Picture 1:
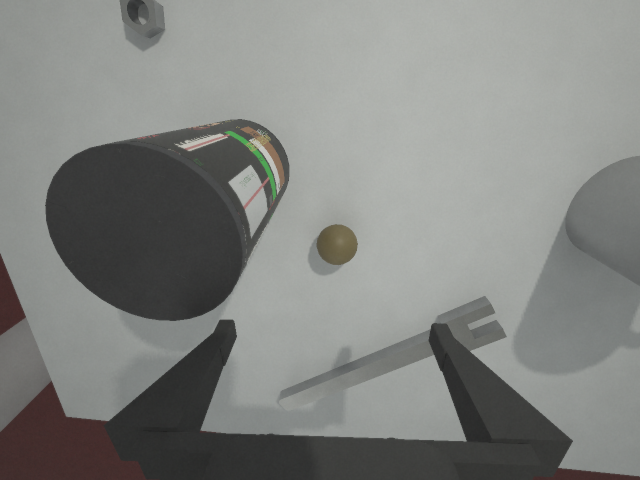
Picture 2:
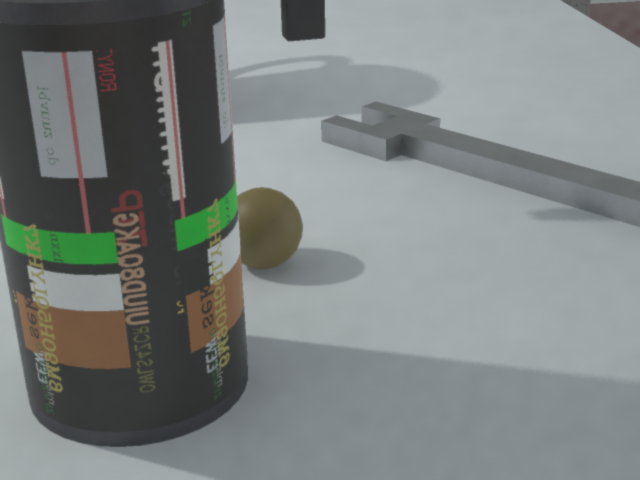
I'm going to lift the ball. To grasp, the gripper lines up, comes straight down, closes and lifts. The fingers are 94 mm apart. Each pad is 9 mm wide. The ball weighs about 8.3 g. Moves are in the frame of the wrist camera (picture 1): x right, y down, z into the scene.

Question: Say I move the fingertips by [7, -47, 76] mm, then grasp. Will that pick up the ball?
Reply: Yes.
